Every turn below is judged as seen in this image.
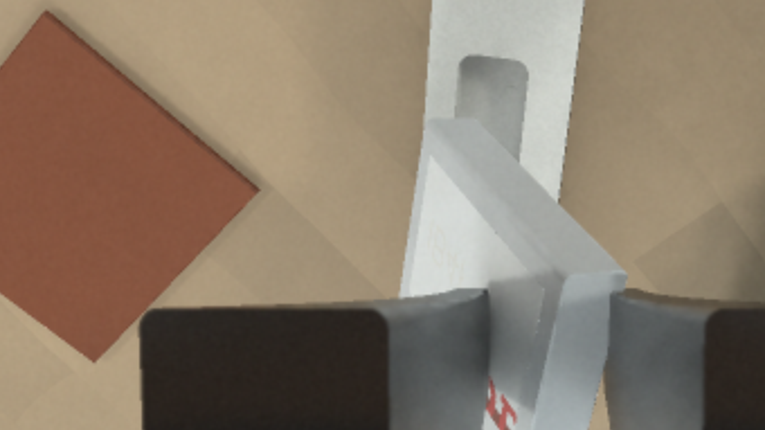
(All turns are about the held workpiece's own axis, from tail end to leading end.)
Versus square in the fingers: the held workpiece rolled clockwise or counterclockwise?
Clockwise
